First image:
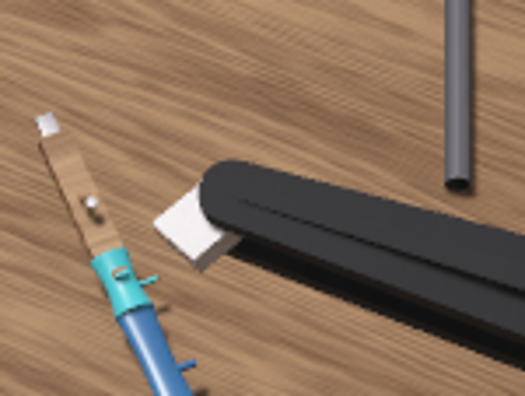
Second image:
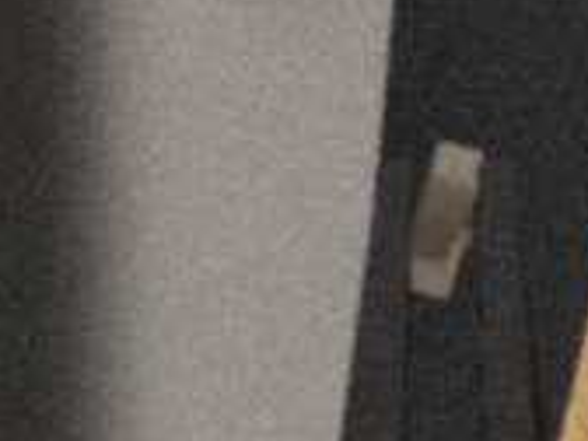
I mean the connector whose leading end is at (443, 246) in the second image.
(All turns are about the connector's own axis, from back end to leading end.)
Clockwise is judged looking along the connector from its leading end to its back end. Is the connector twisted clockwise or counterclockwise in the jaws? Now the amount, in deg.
15.6° counterclockwise

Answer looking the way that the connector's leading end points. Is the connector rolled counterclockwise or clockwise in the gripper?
clockwise
